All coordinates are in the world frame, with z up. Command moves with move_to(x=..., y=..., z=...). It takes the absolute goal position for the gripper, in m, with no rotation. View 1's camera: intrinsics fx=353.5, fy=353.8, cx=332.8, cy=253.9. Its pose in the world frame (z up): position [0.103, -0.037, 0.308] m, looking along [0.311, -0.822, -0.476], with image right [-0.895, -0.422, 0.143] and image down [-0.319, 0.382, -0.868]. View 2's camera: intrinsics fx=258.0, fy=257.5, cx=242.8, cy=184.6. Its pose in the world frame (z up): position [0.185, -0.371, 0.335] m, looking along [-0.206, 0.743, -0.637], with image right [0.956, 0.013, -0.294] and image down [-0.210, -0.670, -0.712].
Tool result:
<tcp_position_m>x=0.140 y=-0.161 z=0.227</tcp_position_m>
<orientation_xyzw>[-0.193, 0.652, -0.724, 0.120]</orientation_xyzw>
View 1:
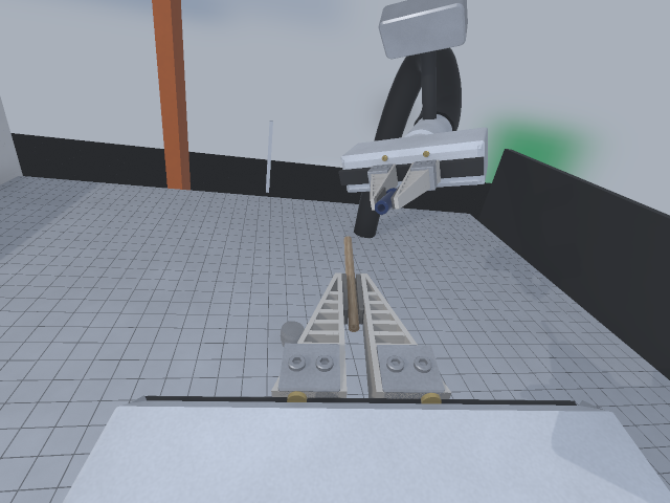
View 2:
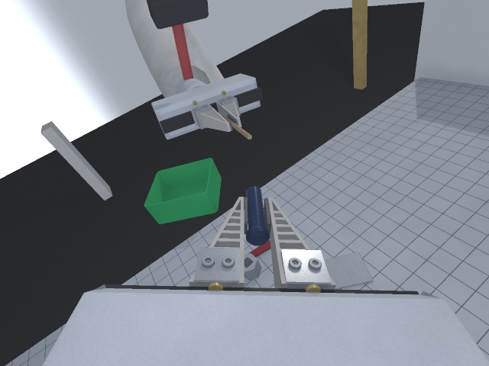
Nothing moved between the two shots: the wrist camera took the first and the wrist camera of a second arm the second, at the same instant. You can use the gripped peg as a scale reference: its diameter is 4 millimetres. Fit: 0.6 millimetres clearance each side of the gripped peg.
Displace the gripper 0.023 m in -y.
move_to(x=0.140, y=-0.184, z=0.227)

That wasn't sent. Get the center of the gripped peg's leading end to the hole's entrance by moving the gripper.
move_to(x=0.142, y=-0.223, z=0.226)
